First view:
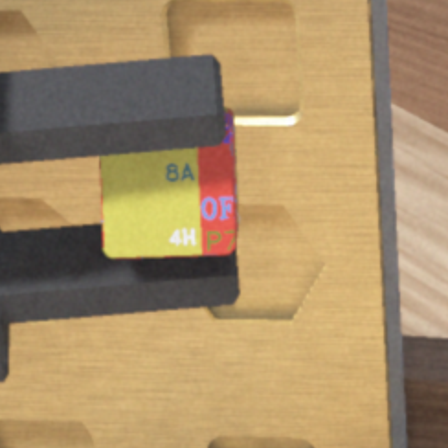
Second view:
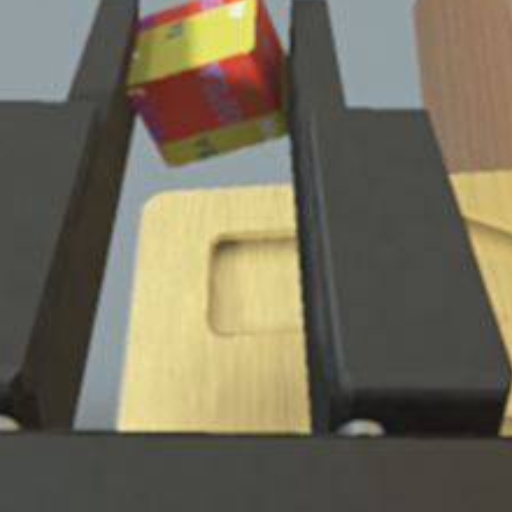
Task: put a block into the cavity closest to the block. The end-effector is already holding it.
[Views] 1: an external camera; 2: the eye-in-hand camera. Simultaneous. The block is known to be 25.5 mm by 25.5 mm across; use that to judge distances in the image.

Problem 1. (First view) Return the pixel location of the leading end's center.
(172, 171)
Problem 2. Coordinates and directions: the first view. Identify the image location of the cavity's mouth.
(233, 61)
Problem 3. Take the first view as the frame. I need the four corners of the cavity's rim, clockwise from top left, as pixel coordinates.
(164, 2), (293, 2), (300, 120), (174, 119)
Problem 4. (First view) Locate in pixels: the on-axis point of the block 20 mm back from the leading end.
(167, 191)
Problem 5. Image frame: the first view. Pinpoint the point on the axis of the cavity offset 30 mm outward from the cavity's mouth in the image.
(211, 123)
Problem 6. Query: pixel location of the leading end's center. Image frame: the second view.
(231, 113)
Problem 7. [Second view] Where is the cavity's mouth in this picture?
(268, 278)
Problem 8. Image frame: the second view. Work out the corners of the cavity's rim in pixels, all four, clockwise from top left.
(213, 236), (321, 229), (330, 326), (210, 332)
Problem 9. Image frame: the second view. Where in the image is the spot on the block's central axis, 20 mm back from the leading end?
(192, 31)
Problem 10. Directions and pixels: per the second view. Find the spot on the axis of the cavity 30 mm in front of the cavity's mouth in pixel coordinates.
(259, 198)
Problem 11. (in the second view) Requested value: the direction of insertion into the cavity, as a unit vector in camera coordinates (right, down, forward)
[0.08, 0.77, 0.64]
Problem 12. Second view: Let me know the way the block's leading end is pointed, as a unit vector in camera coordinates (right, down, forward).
[0.35, 0.80, 0.49]
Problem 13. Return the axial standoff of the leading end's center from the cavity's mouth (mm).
59.1 mm
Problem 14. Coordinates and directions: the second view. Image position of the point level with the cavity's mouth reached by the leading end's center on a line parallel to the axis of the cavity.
(254, 289)
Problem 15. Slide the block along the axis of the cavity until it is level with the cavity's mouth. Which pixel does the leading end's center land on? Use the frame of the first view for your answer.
(219, 47)
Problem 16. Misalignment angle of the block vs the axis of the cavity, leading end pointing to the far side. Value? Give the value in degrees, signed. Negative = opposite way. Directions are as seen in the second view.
-9
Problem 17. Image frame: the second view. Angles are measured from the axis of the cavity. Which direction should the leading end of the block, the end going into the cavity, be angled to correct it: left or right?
left
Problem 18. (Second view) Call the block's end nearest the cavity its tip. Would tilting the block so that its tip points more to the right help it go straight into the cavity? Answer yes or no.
no
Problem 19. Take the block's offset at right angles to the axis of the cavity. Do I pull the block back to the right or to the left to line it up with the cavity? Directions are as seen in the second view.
right
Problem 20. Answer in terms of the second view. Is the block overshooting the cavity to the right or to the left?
left
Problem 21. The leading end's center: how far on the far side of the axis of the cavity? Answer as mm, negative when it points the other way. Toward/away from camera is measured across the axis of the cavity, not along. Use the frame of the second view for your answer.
-2.4
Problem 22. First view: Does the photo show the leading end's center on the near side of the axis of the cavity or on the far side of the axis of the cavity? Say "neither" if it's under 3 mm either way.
neither
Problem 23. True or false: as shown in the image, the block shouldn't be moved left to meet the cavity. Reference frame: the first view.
True
